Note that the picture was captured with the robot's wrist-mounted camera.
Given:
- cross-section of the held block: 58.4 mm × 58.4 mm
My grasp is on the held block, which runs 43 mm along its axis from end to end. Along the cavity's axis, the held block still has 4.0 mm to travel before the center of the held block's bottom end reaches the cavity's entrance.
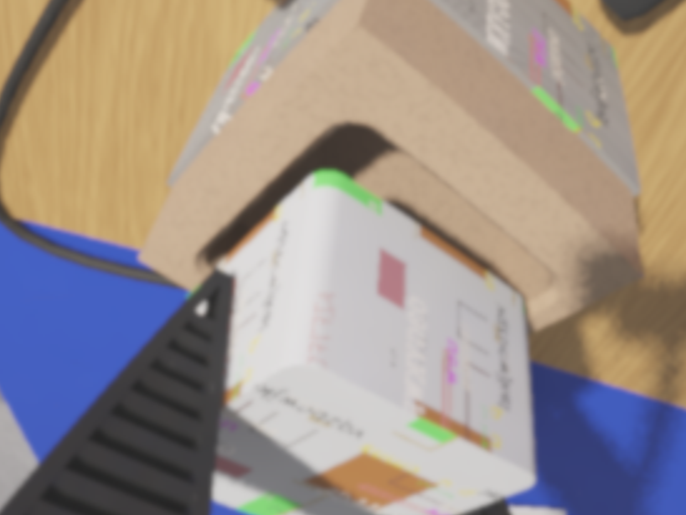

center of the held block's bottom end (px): [349, 303]
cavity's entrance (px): [371, 276]
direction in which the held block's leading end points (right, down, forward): [0.10, -0.83, 0.55]
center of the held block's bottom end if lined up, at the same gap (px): [368, 289]
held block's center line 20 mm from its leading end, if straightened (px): [332, 375]
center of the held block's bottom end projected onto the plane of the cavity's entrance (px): [352, 290]

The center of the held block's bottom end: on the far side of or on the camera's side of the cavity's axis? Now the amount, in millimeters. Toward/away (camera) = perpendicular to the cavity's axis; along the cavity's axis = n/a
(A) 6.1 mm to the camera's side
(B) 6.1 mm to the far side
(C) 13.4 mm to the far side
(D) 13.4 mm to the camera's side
B

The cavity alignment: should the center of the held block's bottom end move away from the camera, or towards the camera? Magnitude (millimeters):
6.1 mm towards

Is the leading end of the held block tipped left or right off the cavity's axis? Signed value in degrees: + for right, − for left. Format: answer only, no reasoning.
-5.6

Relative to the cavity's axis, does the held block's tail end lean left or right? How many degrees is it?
5.6° right

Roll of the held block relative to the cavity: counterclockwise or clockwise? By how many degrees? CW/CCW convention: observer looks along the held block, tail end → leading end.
0.0°

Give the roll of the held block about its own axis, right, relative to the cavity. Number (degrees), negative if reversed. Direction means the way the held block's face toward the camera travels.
0.0

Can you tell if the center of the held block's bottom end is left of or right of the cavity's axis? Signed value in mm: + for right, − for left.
-3.5

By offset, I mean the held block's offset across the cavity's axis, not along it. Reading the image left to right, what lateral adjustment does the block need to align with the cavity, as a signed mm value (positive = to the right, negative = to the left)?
+3.5 mm
